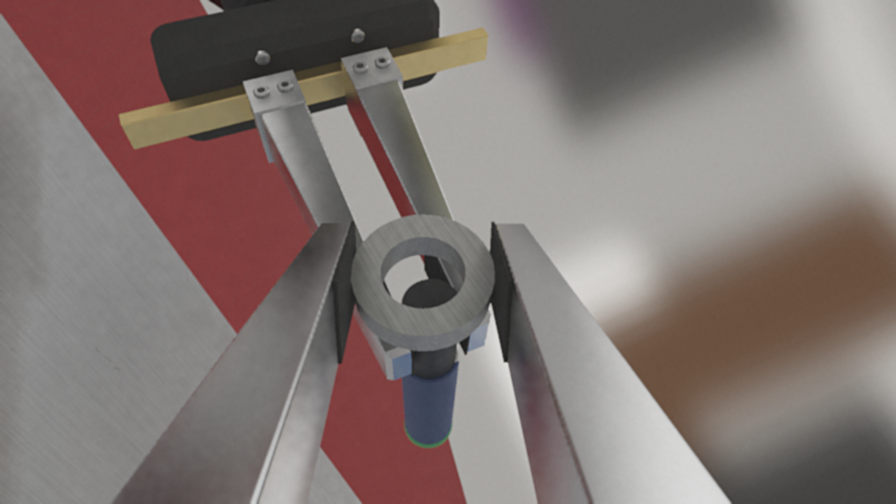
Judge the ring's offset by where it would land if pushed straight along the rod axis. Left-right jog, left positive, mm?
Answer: -2 mm
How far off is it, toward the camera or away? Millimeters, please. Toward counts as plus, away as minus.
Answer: +7 mm
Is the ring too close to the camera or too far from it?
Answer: Too close
